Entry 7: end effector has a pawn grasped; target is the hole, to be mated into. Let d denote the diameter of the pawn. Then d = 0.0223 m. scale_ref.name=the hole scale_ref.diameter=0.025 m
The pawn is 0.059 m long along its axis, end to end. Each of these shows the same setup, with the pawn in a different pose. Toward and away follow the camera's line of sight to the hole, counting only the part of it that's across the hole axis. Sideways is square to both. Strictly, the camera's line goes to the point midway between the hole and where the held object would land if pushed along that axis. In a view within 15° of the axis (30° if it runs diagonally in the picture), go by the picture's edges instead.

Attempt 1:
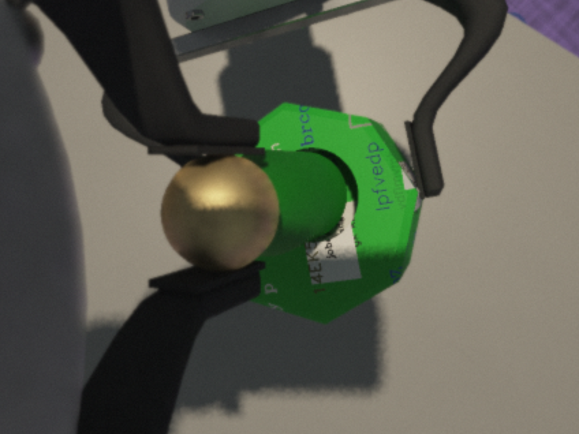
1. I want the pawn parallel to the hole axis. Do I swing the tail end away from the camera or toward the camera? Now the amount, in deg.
0.2° toward
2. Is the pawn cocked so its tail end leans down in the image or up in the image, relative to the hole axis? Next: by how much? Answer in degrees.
0.0°
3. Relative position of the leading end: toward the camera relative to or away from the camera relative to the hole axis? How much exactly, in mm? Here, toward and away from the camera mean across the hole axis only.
1.0 mm away

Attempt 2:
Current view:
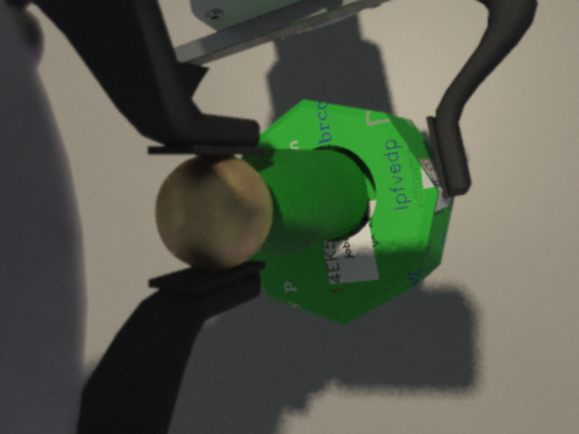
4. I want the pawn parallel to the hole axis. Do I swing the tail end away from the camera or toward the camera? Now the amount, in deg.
0.0°
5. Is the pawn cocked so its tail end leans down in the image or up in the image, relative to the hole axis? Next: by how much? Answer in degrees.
0.0°
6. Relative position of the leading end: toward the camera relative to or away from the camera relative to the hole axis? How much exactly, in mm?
0.0 mm

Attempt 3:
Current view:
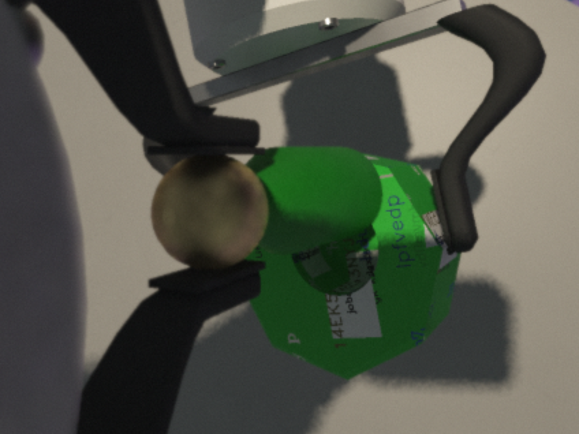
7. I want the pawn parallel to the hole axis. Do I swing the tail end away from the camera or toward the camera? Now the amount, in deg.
3.0° toward
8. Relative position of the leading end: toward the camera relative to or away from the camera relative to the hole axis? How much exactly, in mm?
6.9 mm toward

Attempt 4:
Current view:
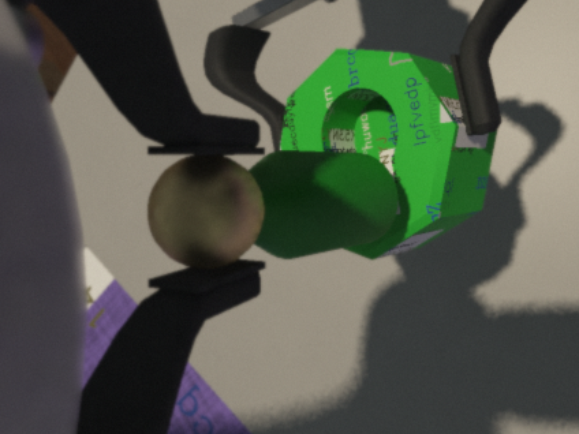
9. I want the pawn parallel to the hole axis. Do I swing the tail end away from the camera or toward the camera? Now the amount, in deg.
2.6° away
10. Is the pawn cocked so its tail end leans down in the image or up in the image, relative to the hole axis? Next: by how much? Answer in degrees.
0.8° up
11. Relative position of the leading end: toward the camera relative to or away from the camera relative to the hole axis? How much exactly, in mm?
7.6 mm toward

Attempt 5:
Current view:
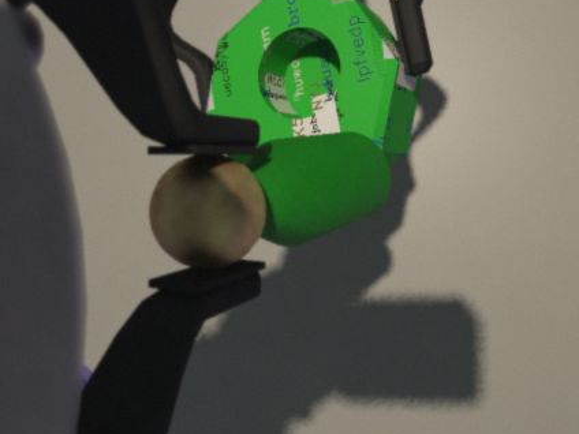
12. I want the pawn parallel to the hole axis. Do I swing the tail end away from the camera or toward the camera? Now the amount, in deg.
8.3° toward
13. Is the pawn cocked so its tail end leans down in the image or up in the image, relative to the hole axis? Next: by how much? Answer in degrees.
6.8° down
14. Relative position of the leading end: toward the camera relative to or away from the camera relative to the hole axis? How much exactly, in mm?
21.0 mm toward

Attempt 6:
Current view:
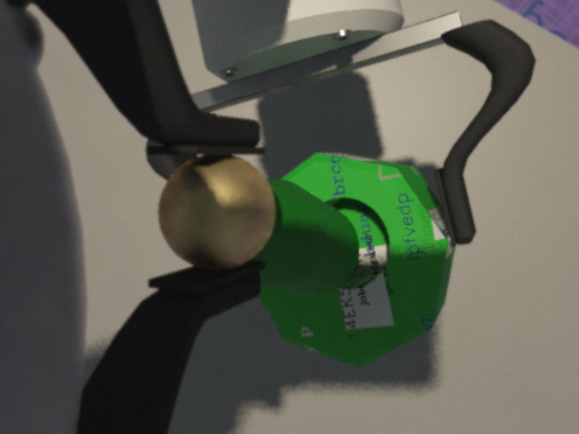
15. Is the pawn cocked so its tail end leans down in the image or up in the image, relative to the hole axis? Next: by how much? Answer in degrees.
15.0° up
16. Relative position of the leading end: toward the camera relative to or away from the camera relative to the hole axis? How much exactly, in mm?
3.0 mm away

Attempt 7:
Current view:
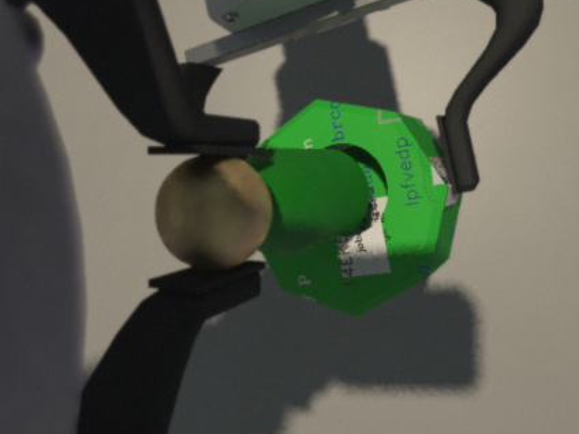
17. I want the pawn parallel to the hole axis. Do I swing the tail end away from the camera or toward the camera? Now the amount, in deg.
0.4° toward
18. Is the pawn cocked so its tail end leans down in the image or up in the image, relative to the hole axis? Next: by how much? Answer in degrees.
0.1° down
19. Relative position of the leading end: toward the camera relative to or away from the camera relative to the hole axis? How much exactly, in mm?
0.7 mm away

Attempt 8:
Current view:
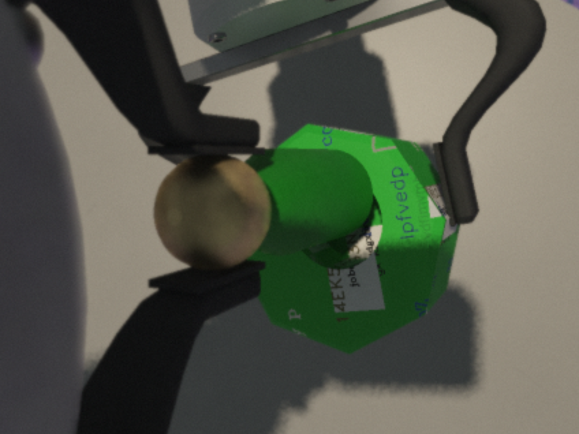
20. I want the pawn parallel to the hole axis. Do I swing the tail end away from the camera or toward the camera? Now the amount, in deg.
2.0° toward
